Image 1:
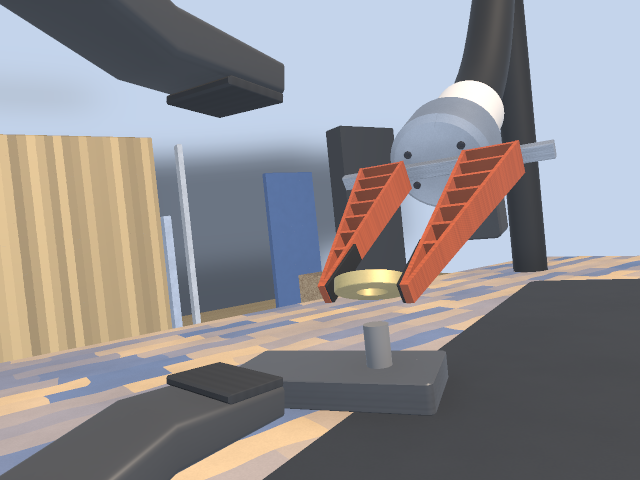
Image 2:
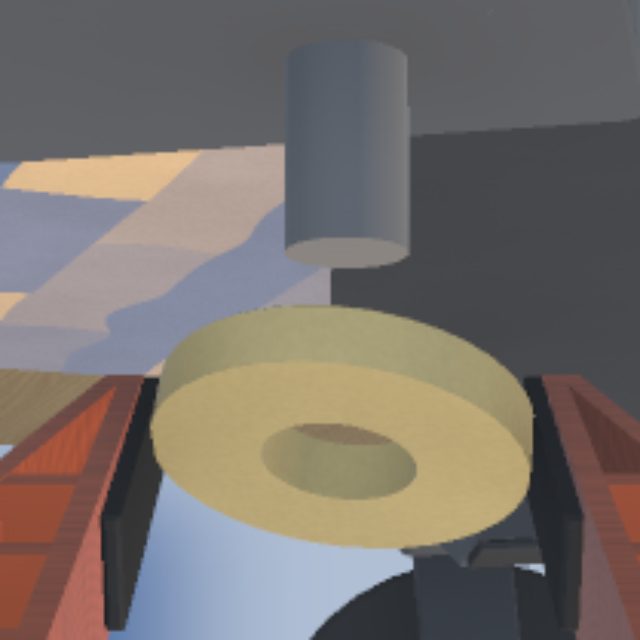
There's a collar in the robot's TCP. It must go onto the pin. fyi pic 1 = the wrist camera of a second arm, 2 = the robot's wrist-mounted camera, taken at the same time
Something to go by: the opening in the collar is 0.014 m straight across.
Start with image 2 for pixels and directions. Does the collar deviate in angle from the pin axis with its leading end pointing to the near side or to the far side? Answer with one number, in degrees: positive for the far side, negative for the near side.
20
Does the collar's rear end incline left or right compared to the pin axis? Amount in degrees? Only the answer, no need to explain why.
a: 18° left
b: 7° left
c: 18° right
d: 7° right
b
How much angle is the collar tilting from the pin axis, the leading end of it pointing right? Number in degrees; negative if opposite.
7
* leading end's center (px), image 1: [372, 292]
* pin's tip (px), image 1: [375, 323]
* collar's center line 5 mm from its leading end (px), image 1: [371, 281]
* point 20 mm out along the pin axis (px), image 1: [371, 279]
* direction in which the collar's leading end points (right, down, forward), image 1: [0.00, 0.94, -0.33]
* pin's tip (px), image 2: [346, 253]
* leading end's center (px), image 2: [346, 407]
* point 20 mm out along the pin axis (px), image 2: [346, 468]
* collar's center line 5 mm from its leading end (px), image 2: [339, 455]
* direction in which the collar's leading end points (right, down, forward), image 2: [0.12, -0.86, 0.50]
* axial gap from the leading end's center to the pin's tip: 0.0144 m
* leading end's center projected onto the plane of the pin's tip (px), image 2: [346, 253]
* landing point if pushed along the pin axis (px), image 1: [375, 324]
